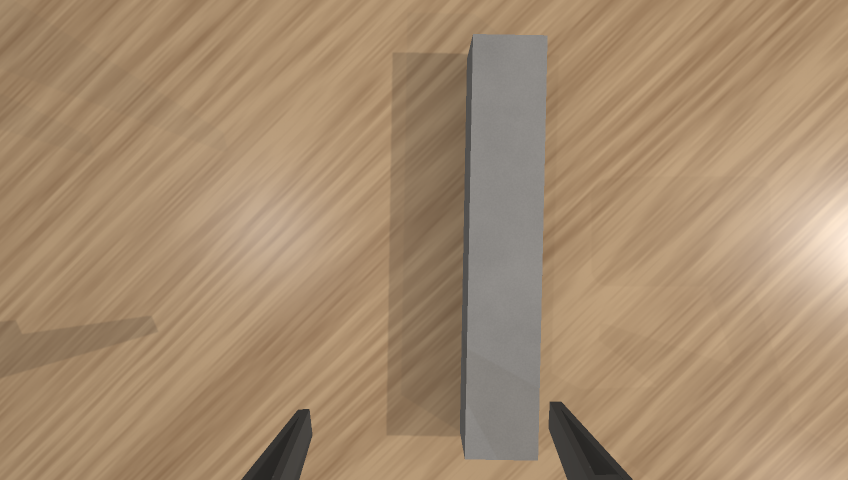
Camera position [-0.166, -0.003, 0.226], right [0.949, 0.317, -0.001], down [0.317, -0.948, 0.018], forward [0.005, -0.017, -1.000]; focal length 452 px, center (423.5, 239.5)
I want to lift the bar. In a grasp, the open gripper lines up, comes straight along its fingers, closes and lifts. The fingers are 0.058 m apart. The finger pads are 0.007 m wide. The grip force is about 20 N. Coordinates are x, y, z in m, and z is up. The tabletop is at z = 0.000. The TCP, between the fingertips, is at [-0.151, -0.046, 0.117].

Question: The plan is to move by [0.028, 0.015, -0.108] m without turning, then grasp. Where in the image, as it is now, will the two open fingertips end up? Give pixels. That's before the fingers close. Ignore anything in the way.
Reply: [431, 317] and [551, 313]

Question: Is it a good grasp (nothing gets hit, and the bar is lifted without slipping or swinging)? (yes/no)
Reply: yes

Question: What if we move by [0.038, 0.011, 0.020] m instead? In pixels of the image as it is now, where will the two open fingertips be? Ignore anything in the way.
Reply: [483, 471] and [773, 462]
